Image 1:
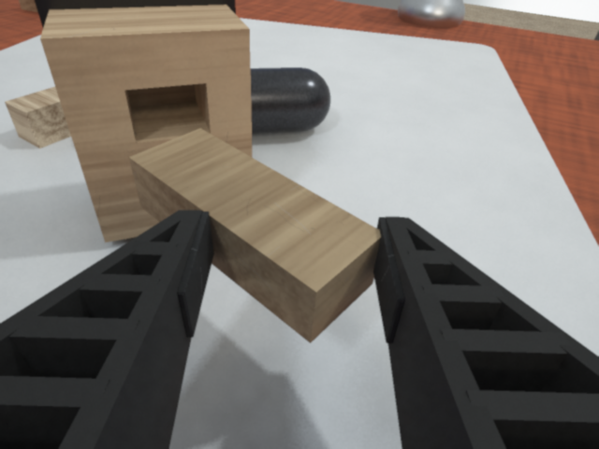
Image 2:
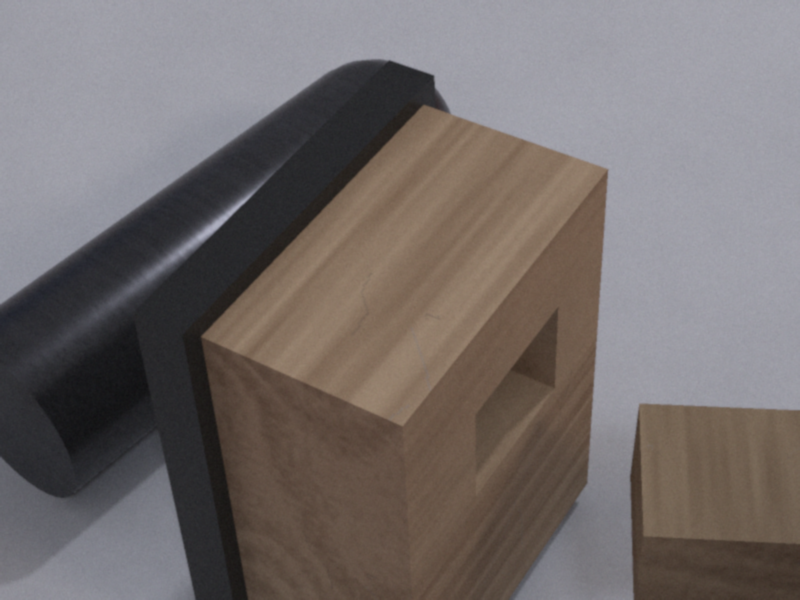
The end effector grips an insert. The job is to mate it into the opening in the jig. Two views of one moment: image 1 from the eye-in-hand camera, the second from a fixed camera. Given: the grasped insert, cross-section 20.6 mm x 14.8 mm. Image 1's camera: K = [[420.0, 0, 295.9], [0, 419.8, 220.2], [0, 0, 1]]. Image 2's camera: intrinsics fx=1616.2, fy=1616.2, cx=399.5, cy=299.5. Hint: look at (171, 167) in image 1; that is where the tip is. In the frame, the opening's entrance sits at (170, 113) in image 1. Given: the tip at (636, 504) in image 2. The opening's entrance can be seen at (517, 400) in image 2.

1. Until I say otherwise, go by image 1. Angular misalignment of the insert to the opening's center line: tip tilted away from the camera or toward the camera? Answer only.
toward

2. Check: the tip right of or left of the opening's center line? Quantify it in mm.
left, 3.7 mm

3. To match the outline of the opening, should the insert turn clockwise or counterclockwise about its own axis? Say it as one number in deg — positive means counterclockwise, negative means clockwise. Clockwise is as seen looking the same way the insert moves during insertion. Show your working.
Across its tip, its midline runs from (135, 183) to (203, 152)
Matched to the opening, that would run from (135, 182) to (203, 153)
So it's rolled about 1° counterclockwise
Final answer: -1

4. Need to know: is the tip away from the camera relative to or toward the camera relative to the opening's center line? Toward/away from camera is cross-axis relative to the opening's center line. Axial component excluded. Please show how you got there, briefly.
Image 1: tip at (171, 167), opening at (170, 113)
Image 2: tip at (636, 504), opening at (517, 400)
Let g be the gap along the axis, d the offset away from image 1's camera, and s the offset to the right in image 1
s ≈ -3.7 mm
In image 1 it looks 12.8 mm out along the axis: 0.42 g + 0.91 d + 0.03 s = 12.8
In image 2 it looks 18.7 mm out along the axis: 0.95 g + 0.27 d + 0.17 s = 18.7
Solving: g = 18.8 mm, d = 5.5 mm
Final answer: away
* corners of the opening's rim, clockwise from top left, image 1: (124, 90), (206, 83), (210, 134), (136, 143)
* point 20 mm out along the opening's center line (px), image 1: (181, 147)
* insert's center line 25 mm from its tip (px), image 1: (235, 211)
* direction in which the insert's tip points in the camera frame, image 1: [-0.74, -0.46, 0.49]
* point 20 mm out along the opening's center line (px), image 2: (659, 460)
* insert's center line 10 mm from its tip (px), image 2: (716, 507)
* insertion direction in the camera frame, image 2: [-0.85, -0.35, 0.40]
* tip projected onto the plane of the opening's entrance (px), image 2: (505, 446)
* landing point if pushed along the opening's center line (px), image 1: (162, 134)
